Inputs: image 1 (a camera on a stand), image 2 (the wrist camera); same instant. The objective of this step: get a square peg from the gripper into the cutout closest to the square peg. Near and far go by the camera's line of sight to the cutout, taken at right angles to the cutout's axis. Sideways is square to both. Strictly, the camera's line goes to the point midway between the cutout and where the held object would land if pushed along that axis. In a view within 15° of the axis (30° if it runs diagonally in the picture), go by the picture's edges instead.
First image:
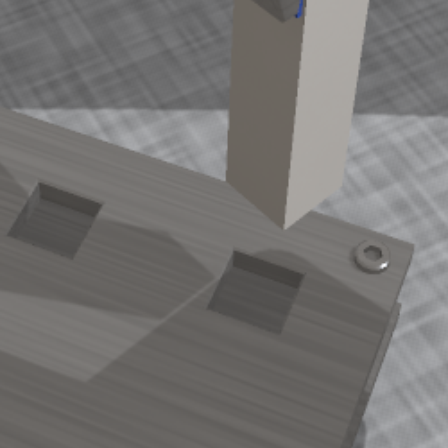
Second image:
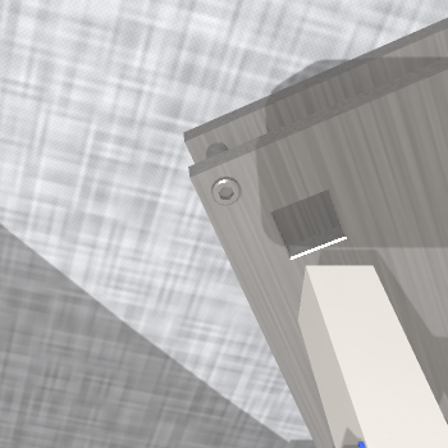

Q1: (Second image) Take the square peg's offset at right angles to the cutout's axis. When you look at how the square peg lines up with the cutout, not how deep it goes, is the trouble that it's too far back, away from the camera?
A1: No
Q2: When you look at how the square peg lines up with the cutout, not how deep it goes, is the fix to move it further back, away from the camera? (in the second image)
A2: Yes
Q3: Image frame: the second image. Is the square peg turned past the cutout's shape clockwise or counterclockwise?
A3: clockwise
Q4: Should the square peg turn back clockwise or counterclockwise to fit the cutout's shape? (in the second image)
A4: counterclockwise
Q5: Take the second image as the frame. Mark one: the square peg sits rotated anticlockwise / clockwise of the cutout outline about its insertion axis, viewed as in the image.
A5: clockwise
